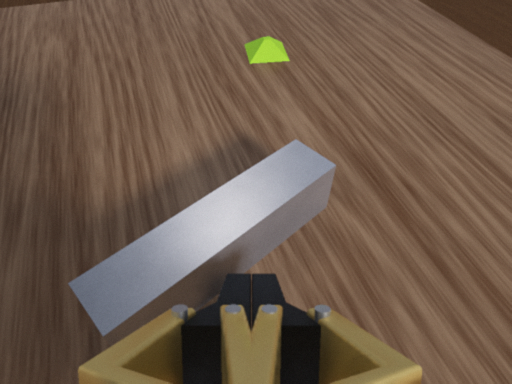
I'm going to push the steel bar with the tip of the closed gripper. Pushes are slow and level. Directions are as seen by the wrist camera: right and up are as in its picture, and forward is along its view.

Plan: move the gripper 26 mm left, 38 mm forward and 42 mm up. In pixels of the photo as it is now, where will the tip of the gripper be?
(197, 189)

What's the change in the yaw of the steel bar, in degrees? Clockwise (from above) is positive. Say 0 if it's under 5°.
41
